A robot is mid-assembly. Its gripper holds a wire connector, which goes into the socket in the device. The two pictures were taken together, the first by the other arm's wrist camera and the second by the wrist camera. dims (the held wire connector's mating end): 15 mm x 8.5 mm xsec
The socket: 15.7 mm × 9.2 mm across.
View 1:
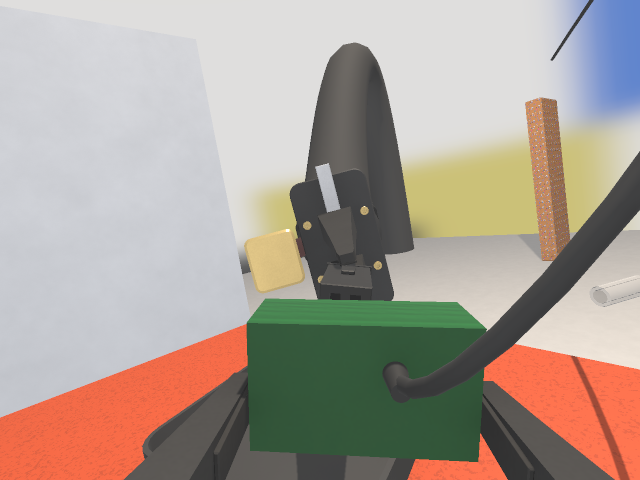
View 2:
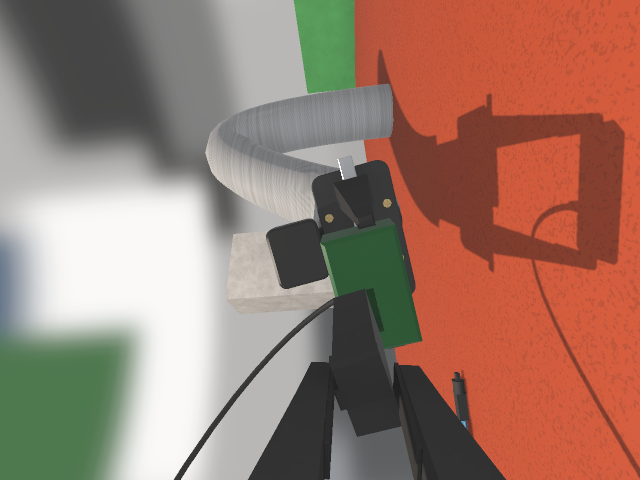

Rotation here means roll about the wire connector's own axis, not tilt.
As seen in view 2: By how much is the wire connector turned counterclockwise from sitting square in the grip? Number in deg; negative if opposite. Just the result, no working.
18

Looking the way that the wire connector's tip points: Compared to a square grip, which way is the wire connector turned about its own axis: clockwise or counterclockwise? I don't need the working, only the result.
Counterclockwise

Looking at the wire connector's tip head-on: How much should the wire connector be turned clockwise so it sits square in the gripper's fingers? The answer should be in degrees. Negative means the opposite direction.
-18

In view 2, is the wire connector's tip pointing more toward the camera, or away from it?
Away

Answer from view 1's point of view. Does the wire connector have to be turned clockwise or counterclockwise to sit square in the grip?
Counterclockwise
